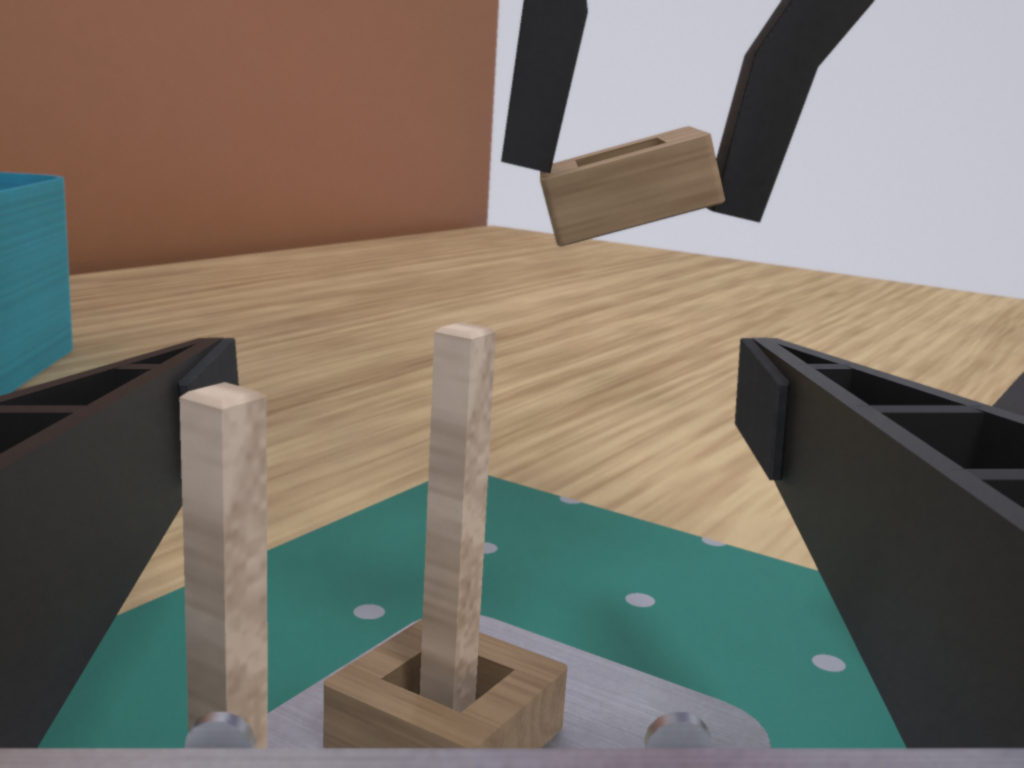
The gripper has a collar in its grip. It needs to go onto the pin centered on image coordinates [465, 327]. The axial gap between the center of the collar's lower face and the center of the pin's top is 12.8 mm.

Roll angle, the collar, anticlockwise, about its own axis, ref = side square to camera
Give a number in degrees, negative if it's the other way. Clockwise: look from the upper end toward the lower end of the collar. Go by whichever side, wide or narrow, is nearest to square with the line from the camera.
3
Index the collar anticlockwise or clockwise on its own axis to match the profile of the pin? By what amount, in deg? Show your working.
Across its lower end, its midline runs from (556, 235) to (713, 193)
Matched to the pin, that would run from (566, 227) to (708, 200)
So it's rolled about 30° anticlockwise
=> 30° clockwise
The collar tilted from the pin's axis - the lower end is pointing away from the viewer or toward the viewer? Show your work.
If it were straight, the collar would be seen about 84° from end-on
It's seen about 82° from end-on
Its upper end leans 84 - 82 = 2° toward the viewer, so its lower end points away from the viewer
=> away
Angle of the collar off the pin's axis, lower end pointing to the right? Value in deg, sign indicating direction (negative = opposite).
19
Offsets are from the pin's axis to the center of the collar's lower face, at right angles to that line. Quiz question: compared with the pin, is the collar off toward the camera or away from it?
Away from it
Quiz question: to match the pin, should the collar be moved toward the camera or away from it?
Toward it
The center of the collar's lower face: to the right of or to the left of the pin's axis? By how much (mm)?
23.8 mm right
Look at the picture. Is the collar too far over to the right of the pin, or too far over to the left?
right
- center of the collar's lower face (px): (634, 214)
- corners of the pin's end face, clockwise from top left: (441, 327), (461, 322), (489, 327), (470, 333)
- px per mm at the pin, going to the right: 7.4
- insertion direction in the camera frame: [-0.06, 0.96, 0.26]
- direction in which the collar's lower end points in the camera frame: [0.27, 0.93, 0.27]
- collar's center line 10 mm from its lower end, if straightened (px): (639, 153)
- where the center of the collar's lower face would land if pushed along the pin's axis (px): (627, 290)
